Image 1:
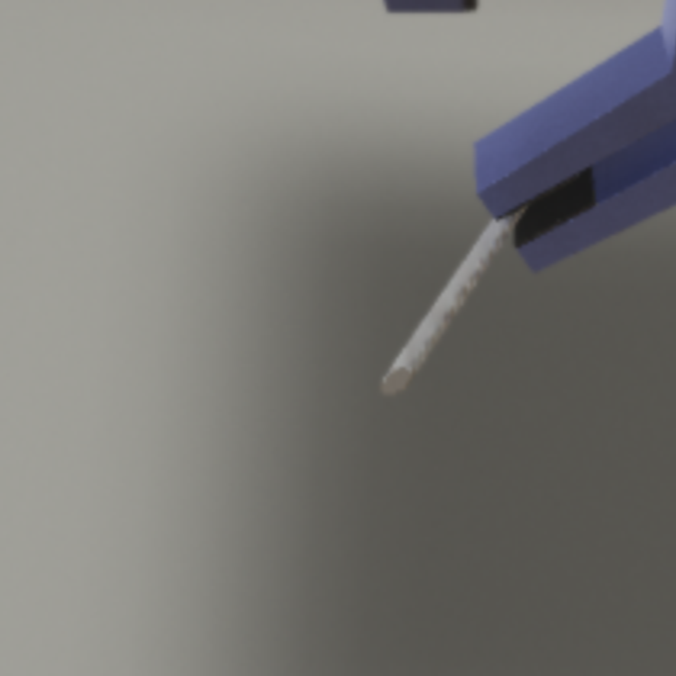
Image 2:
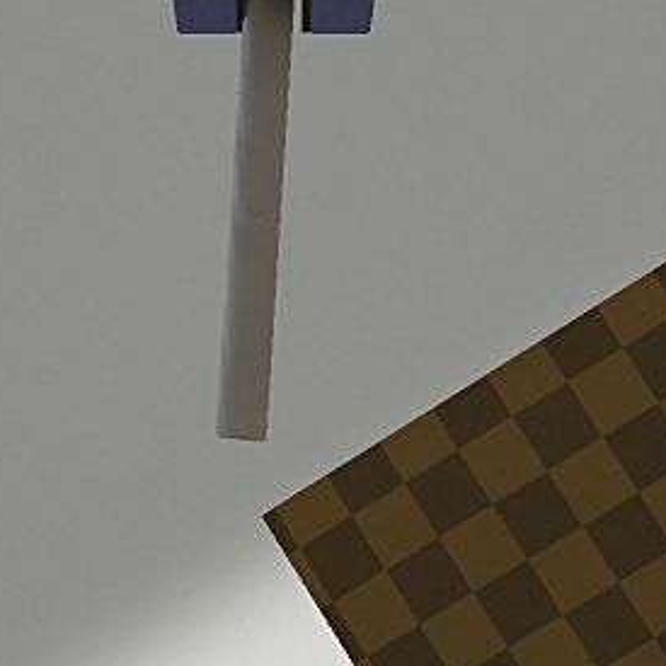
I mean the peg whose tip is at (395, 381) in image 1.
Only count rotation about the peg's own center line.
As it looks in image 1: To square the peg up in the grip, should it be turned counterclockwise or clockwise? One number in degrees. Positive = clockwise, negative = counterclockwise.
23
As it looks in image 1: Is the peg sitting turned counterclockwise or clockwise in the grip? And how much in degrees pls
23° counterclockwise
